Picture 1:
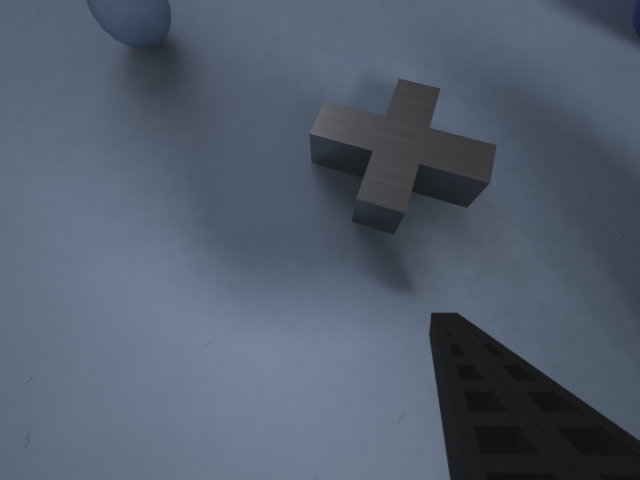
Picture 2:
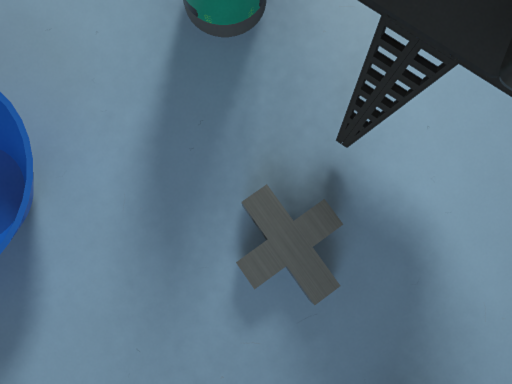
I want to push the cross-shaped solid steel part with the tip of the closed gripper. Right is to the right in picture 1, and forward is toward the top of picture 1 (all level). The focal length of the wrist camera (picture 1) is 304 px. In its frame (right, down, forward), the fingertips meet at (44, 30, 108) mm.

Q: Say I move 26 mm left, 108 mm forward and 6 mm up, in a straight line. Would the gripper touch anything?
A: Yes.

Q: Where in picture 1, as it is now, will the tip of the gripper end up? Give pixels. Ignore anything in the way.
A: (357, 84)

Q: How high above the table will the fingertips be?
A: 22 mm

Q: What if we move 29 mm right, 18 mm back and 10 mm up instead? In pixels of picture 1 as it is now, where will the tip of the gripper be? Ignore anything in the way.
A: (560, 382)

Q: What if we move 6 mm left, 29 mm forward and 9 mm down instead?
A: (409, 253)
